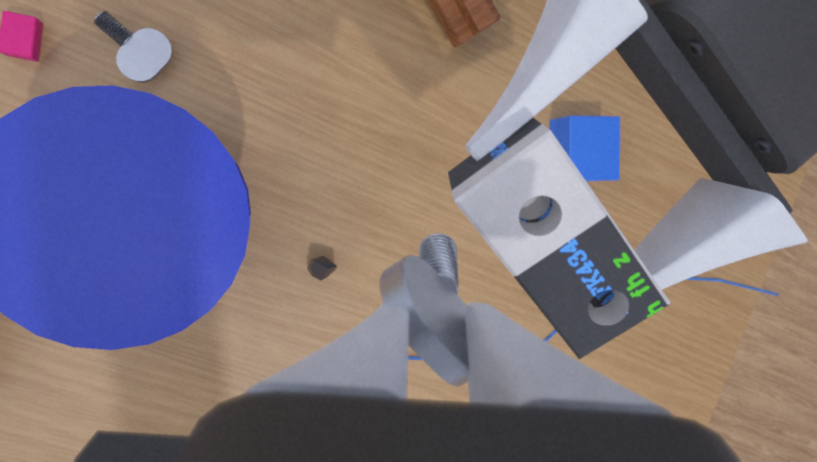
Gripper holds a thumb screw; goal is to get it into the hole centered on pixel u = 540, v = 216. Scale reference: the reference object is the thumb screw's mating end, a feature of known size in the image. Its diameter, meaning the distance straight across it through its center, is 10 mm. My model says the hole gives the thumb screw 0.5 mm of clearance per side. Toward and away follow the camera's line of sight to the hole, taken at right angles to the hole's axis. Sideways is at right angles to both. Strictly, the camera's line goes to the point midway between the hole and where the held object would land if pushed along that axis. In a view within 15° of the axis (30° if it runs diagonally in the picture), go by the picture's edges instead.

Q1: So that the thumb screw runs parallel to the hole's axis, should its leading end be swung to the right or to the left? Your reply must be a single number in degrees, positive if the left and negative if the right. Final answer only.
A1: +5.6
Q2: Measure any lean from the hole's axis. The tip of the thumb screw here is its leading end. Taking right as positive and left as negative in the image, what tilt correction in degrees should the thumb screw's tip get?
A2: -5.6°
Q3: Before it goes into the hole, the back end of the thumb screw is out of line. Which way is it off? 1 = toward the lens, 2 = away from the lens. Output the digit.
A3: 2
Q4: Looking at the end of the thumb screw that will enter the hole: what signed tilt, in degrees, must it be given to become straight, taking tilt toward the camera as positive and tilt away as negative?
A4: -8.5°
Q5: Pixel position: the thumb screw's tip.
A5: [438, 248]
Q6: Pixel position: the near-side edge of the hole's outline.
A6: [534, 196]
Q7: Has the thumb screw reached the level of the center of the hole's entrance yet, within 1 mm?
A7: yes
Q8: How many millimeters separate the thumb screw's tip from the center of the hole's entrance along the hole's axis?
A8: 1 mm
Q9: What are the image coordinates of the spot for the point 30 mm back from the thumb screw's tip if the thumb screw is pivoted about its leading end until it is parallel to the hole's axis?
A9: [442, 302]
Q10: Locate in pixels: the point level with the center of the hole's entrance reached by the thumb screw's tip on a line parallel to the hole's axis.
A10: [438, 247]
